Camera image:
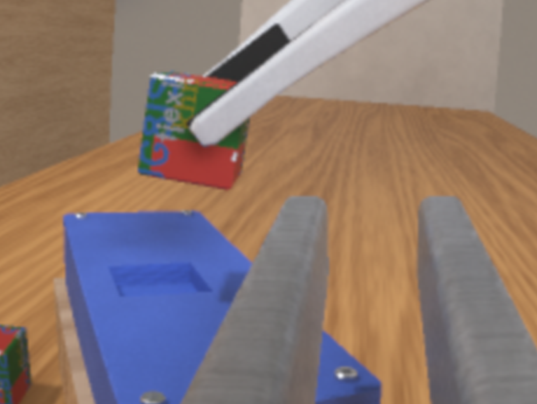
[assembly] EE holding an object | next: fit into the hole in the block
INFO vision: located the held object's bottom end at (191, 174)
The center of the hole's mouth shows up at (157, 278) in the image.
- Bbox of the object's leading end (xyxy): [140, 161, 238, 190]
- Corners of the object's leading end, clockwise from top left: (140, 174), (160, 161), (238, 174), (228, 190)
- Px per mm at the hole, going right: 4.2
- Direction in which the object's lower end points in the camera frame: [-0.18, 0.98, 0.10]
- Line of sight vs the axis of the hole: 70 degrees
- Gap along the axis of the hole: 26.1 mm
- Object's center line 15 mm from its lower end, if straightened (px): (194, 106)
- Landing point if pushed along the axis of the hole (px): (190, 287)
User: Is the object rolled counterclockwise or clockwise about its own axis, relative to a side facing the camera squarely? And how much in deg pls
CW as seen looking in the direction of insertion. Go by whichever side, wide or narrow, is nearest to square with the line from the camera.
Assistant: 9 degrees clockwise
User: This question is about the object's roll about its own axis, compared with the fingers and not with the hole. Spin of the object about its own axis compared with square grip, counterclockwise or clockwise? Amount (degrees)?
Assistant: 20 degrees clockwise
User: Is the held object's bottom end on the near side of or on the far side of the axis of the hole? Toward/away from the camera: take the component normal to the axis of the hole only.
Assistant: Near side
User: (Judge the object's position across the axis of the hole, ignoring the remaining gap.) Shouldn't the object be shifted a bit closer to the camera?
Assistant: No
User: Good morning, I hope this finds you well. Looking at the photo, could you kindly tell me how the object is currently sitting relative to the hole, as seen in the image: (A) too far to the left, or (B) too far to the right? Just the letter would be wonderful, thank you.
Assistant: B
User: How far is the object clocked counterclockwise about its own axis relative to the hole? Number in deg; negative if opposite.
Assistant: -24
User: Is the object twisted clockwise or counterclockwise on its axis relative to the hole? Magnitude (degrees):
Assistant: 24 degrees clockwise
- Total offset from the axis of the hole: 9.3 mm
